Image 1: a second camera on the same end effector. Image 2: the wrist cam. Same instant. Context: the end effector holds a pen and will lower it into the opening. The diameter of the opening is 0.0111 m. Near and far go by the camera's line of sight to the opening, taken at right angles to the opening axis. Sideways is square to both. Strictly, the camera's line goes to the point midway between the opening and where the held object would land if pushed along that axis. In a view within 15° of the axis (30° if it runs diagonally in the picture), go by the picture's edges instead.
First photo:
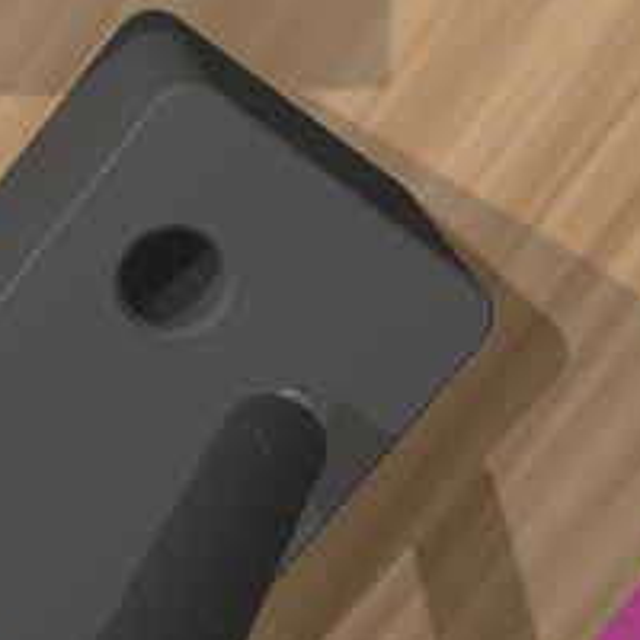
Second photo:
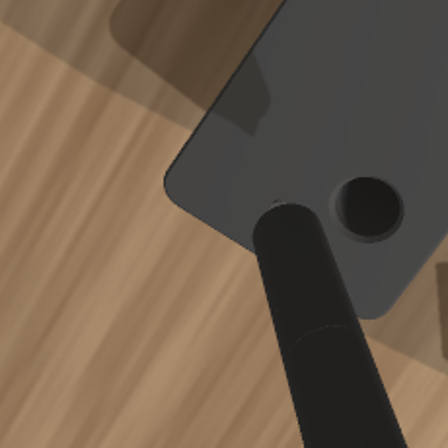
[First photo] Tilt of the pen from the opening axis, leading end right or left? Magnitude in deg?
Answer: right, 19°

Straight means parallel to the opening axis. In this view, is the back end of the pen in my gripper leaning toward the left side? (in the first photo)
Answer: Yes

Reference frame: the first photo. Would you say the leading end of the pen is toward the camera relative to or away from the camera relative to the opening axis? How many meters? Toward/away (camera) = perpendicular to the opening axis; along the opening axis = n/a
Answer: away, 0.0106 m

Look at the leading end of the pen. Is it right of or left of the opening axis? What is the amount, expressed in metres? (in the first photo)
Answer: right, 0.0077 m

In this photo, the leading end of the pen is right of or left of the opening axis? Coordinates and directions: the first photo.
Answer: right

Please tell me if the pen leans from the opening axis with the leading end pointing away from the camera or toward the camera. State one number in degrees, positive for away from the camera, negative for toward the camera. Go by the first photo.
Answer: 9

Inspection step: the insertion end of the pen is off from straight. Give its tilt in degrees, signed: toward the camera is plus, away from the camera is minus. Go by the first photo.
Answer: -9°
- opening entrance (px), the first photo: (175, 282)
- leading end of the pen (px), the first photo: (300, 390)
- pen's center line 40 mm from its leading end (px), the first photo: (208, 571)
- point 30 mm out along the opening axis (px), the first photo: (215, 396)
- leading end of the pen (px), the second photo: (277, 202)
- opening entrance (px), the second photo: (366, 208)
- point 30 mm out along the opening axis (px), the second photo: (326, 289)
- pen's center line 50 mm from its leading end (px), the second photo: (323, 348)
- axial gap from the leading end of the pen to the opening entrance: 0.0129 m
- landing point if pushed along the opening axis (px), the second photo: (297, 172)
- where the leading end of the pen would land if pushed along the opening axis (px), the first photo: (278, 342)
